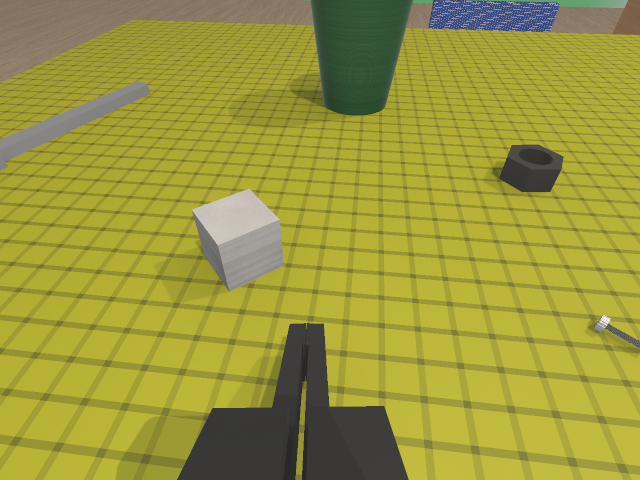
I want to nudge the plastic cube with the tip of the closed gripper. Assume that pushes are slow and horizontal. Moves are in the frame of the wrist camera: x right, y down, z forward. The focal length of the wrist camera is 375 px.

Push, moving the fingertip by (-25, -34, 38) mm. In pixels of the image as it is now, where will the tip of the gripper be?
(259, 250)

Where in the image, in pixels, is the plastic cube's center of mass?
(239, 238)

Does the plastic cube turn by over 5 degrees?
Yes

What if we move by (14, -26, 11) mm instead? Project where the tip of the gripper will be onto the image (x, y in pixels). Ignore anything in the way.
(340, 272)

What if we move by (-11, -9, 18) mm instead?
(284, 308)

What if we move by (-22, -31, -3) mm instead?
(249, 262)

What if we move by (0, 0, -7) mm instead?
(306, 343)

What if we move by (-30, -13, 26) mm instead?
(245, 296)

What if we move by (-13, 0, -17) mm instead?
(269, 352)
